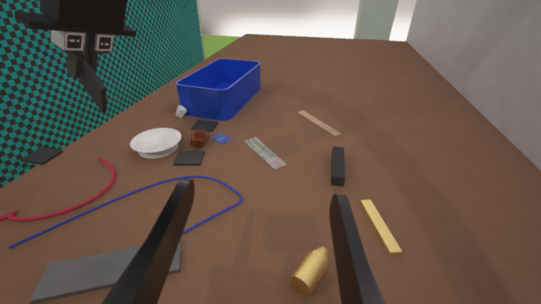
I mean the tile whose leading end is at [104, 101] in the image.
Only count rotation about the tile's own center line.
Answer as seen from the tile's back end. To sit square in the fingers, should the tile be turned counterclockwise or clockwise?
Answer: Counterclockwise

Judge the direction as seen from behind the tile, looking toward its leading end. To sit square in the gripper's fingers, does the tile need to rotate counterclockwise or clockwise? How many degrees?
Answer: 19° counterclockwise

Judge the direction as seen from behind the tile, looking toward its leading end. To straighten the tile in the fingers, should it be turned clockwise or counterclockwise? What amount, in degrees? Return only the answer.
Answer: 19° counterclockwise

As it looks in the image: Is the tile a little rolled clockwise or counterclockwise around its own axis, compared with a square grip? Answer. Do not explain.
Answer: Counterclockwise
